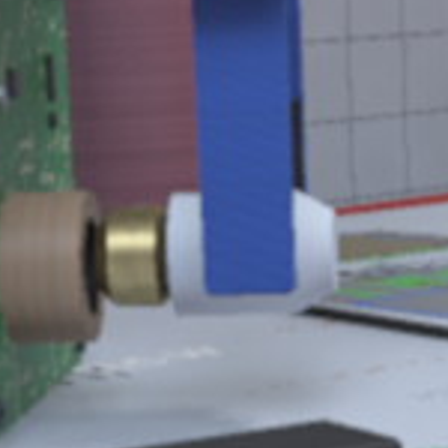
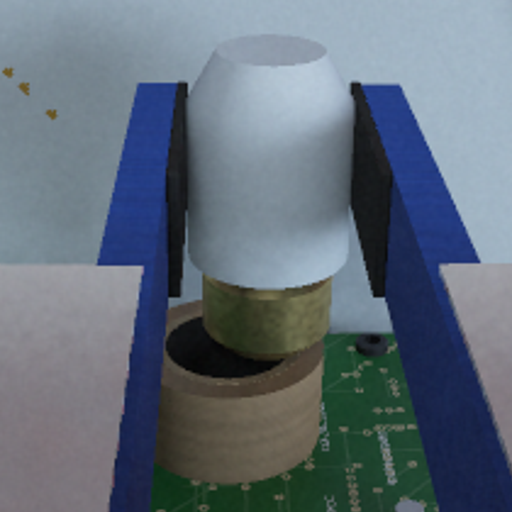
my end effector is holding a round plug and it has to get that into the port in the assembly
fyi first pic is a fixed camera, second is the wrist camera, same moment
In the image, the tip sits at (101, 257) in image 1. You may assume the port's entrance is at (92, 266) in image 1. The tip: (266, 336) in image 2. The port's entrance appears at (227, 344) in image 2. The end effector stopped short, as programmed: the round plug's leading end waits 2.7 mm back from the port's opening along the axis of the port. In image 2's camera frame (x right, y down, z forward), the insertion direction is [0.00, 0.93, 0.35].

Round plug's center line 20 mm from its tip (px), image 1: (209, 254)
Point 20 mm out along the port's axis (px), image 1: (198, 263)
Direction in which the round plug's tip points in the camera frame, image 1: [-0.99, 0.02, 0.16]
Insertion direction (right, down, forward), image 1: [-0.99, 0.02, 0.16]
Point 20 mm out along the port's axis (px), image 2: (228, 222)
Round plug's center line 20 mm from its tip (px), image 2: (268, 211)
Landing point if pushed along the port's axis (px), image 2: (266, 352)
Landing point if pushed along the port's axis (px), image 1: (86, 258)
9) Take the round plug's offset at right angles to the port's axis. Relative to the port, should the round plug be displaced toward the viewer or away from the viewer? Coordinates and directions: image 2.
Away from the viewer
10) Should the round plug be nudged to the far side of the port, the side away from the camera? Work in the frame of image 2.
Yes
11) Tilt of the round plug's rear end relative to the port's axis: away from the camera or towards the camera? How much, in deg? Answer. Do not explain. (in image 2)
0°
